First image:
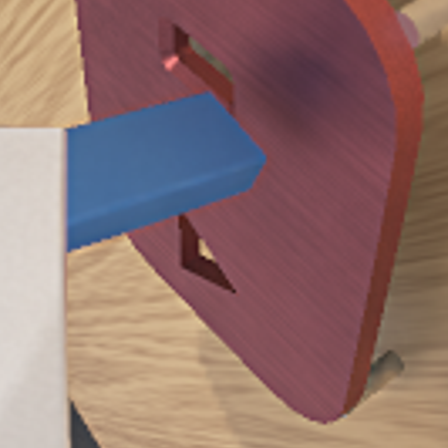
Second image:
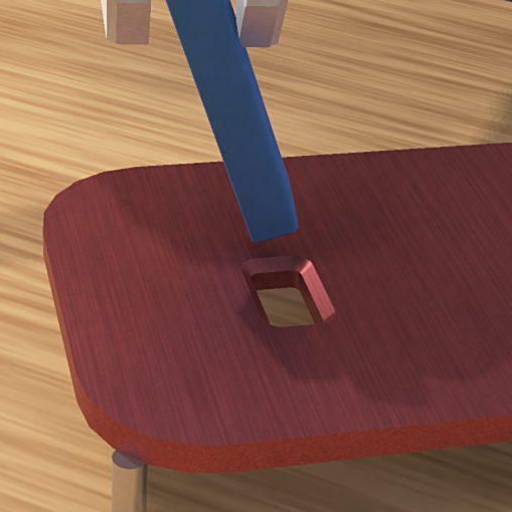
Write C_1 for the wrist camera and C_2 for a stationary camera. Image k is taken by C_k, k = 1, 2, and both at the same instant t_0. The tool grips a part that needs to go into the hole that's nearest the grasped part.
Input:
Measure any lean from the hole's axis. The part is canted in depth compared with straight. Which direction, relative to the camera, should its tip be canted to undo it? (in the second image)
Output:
Toward the camera
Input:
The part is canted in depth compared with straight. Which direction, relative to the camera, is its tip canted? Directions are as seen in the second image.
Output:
Away from the camera
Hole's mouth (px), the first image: (195, 67)
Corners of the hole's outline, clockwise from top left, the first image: (164, 22), (227, 75), (227, 113), (165, 60)
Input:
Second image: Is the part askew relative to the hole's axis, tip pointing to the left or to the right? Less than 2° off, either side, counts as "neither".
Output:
Right
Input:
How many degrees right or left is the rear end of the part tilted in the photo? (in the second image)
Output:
19° left.
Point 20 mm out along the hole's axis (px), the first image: (91, 127)
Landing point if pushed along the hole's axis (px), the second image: (270, 239)
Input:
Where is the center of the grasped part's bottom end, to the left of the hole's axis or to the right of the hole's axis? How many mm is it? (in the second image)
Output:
Left, 3.4 mm
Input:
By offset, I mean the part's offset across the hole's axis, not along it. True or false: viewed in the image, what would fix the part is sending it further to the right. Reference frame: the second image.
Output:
True
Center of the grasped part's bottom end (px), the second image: (272, 214)
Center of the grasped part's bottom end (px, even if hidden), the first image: (232, 139)
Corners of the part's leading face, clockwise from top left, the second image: (251, 197), (285, 187), (294, 232), (259, 242)
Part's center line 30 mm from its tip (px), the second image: (218, 57)
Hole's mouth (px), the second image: (287, 290)
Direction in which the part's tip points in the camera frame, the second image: [0.28, 0.70, 0.65]
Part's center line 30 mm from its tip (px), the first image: (69, 188)
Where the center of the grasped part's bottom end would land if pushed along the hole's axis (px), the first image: (256, 124)
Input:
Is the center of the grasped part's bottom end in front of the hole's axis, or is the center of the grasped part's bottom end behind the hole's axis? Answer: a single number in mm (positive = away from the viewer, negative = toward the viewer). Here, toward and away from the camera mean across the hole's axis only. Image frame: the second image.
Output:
14.2
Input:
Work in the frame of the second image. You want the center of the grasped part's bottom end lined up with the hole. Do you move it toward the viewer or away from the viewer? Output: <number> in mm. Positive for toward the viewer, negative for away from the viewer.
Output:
14.2
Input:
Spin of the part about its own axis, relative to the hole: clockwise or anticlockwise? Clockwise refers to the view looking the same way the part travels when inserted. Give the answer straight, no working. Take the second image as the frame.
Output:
Clockwise
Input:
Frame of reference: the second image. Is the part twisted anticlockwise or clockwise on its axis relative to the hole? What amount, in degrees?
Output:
Clockwise, 9°
